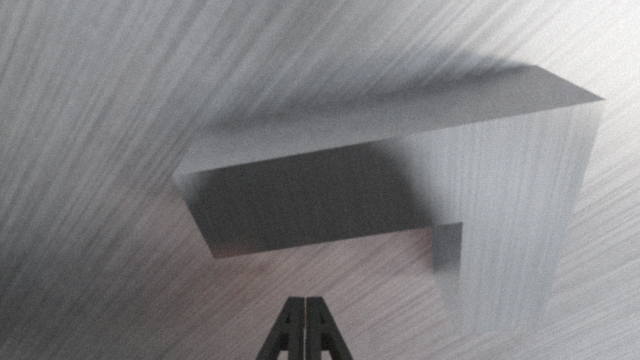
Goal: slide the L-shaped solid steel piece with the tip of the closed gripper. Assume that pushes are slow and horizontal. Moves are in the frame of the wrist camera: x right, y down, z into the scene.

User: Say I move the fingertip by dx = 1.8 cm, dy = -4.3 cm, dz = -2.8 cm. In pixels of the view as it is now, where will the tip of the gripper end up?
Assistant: [380, 161]

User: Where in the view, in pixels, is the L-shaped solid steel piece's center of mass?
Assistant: [419, 196]

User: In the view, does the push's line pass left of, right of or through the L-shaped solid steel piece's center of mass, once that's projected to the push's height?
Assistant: Left of it

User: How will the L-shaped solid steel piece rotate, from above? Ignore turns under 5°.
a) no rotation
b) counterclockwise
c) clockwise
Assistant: c

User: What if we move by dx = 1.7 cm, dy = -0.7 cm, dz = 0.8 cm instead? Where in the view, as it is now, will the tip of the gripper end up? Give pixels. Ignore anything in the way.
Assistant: [356, 275]

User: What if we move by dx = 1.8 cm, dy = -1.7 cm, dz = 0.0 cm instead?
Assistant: [364, 249]
